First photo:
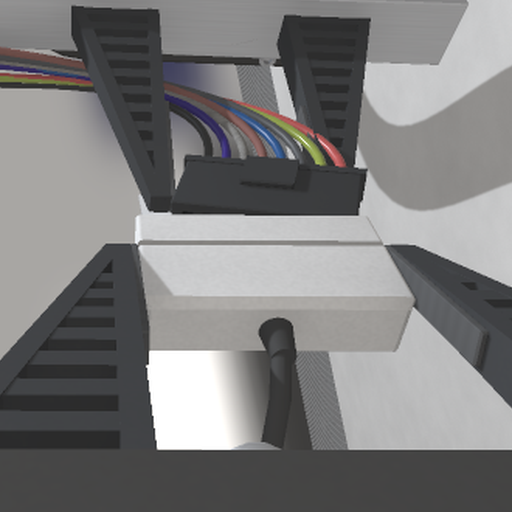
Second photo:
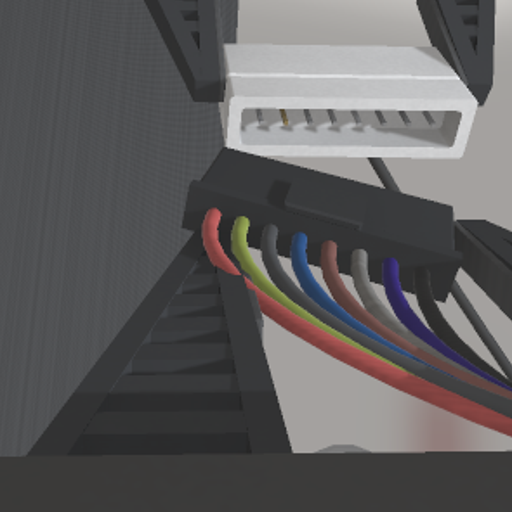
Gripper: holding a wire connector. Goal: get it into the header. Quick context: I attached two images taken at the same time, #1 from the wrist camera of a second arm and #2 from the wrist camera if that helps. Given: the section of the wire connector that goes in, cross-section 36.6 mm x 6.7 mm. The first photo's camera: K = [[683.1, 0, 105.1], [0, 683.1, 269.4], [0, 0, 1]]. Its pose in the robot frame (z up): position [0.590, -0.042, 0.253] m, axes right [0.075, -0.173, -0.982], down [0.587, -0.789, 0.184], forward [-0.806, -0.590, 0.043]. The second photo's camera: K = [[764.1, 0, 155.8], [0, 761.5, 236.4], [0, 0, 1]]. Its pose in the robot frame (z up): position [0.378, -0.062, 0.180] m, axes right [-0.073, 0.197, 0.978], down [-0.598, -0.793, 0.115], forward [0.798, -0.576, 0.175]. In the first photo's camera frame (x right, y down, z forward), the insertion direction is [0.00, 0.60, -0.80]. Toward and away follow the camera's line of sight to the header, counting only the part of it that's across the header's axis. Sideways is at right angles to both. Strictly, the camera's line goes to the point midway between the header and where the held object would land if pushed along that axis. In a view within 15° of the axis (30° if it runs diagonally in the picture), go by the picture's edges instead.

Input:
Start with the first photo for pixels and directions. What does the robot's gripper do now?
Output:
Swing the wire connector's tail end 19.7 degrees left, pivoting on its leading end. Roll it 6.2 degrees counterclockwise, as seen from its tail end. Move the wire connector 3.0 mm left and 6.2 mm closer to the camera. Then guide it straight in.
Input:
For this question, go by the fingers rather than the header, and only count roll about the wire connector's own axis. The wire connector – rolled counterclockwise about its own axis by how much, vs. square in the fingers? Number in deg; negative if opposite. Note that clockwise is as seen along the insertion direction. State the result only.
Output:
-9.3
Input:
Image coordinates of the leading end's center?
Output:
(259, 223)
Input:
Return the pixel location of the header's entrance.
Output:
(248, 241)
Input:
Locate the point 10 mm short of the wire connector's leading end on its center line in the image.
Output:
(267, 194)
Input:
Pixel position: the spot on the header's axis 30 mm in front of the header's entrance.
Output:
(224, 162)
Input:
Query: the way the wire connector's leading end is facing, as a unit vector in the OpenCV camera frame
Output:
[-0.31, 0.66, -0.68]
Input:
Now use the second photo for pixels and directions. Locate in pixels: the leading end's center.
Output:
(329, 193)
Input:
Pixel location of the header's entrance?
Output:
(349, 128)
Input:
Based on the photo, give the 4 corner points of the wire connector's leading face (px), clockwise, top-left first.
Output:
(222, 145), (454, 205), (440, 242), (215, 182)
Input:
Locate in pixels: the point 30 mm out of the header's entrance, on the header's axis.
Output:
(394, 231)
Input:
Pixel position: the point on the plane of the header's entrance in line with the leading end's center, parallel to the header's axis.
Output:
(315, 151)
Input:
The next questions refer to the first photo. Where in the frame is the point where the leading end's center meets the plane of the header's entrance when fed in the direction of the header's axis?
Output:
(272, 262)
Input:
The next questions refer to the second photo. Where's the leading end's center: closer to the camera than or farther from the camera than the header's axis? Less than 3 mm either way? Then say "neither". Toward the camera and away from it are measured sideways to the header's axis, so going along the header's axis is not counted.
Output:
neither
